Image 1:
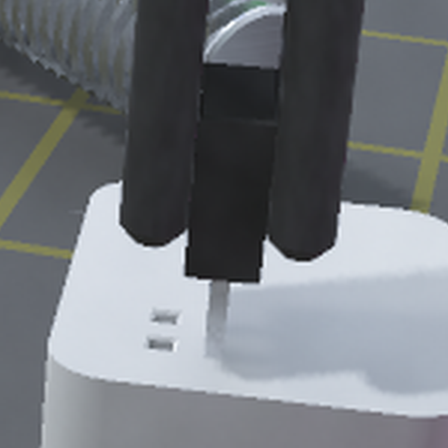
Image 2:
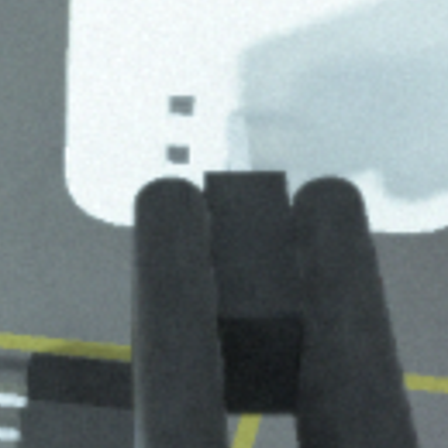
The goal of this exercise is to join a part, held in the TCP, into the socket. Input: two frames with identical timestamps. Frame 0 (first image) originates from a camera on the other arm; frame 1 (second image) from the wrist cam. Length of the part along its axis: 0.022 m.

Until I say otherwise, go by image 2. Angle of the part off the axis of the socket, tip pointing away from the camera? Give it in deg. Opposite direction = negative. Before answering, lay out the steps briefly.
Tip at (232, 146)
20 mm back along its center line: (253, 343)
If it were straight, that would be at (254, 332)
The difference has a component of 11.1 px farther from the camera
At about 9.95 px/mm, that's 11.1 / 9.95 = 1.1 mm
Its back end leans asin(1.1 / 20) = 3° that way, so its tip points closer to the camera
Answer: -3
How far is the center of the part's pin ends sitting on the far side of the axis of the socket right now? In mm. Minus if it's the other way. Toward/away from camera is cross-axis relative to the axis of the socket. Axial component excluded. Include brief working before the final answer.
Image 2: tip at (232, 146), socket at (181, 132)
Image 1: tip at (214, 337), socket at (163, 329)
Let g be the gap along the axis, d the offset away from image 2's camera, and s the offset to the right in image 2
s ≈ 4.0 mm
In image 2 it looks 1.4 mm out along the axis: 0.65 g + 0.76 d - 0.02 s = 1.4
In image 1 it looks -0.2 mm out along the axis: 0.9 g - 0.43 d + 0.04 s = -0.2
Solving: g = 0.4 mm, d = 1.6 mm
Answer: +1.6
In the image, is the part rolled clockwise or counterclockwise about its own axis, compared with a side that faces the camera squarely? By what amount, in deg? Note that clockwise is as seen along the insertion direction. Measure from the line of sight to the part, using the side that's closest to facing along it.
7 degrees clockwise
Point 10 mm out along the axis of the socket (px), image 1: (174, 219)
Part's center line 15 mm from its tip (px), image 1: (231, 173)
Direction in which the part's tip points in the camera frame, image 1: [-0.05, 0.90, 0.44]
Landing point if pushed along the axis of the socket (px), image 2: (232, 143)
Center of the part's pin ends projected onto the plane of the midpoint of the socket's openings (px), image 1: (213, 340)
